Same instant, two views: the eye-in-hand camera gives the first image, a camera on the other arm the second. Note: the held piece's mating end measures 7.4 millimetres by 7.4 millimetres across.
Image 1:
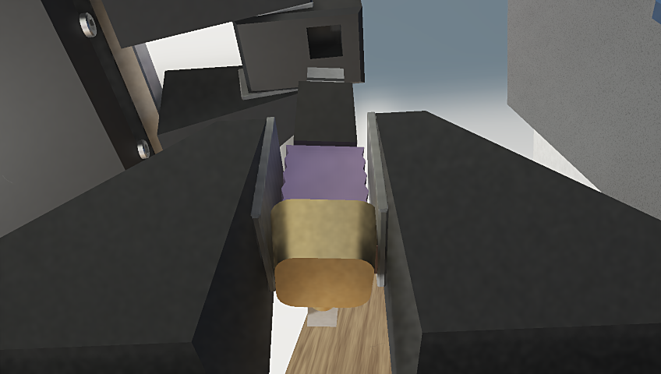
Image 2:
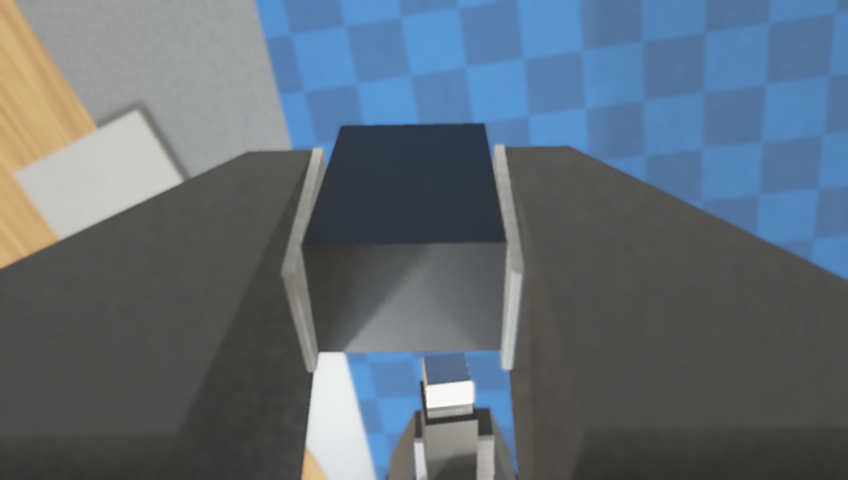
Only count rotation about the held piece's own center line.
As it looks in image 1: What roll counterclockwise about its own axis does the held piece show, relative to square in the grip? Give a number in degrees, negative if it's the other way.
-5

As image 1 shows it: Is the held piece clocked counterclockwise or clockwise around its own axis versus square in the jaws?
clockwise
